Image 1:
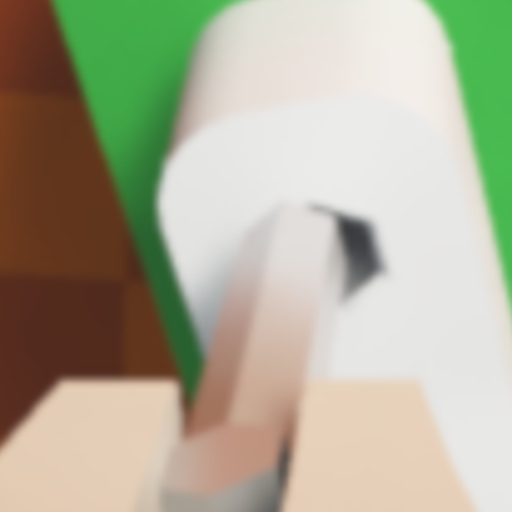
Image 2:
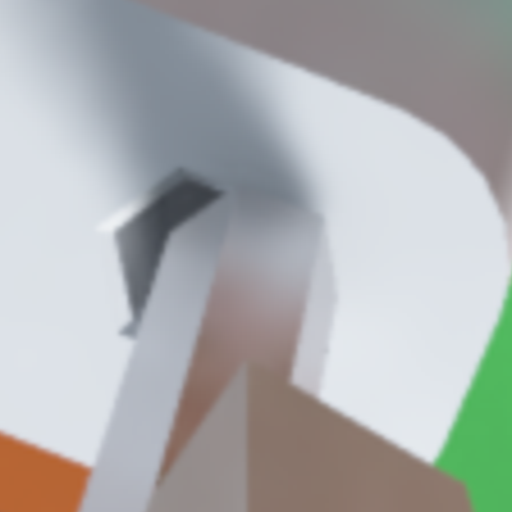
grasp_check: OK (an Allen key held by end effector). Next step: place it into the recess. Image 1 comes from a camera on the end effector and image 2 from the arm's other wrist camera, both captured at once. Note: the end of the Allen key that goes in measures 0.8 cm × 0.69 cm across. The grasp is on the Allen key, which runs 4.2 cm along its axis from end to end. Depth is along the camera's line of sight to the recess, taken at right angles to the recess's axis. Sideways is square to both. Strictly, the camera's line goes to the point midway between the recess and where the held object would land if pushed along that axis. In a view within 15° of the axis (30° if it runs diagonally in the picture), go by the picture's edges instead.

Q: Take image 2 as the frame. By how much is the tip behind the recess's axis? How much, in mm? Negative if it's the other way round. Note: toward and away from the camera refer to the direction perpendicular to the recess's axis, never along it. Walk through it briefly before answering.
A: Image 2: tip at (255, 261), recess at (201, 272)
Image 1: tip at (295, 246), recess at (325, 262)
Let g be the gap along the axis, d the offset away from image 2's camera, and s the offset to the right in image 2
s ≈ 1.9 mm
In image 2 it looks -1.6 mm out along the axis: 0.43 g + 0.9 d - 0.01 s = -1.6
In image 1 it looks -1.1 mm out along the axis: 0.48 g - 0.17 d - 0.86 s = -1.1
Solving: g = 0.4 mm, d = -2.0 mm
Answer: -2.0
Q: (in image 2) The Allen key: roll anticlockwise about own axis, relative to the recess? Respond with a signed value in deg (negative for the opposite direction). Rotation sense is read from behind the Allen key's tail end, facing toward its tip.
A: -2
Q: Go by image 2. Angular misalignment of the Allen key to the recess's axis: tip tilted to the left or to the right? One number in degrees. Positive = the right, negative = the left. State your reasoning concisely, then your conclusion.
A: Tip at (255, 261)
10 mm back along its center line: (232, 353)
If it were straight, that would be at (210, 351)
The difference has a component of 20.4 px to the right
At about 24.19 px/mm, that's 20.4 / 24.19 = 0.8 mm
Its tail end leans asin(0.8 / 10) = 5° that way, so its tip points to the left
Answer: -5
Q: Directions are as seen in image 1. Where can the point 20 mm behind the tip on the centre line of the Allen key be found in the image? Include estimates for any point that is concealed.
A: (268, 371)
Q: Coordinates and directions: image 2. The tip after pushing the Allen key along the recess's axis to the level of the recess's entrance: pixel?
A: (257, 257)
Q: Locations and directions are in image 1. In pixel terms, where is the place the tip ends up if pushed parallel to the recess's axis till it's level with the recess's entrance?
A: (295, 243)
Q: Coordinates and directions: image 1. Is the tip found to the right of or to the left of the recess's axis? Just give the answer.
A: Left
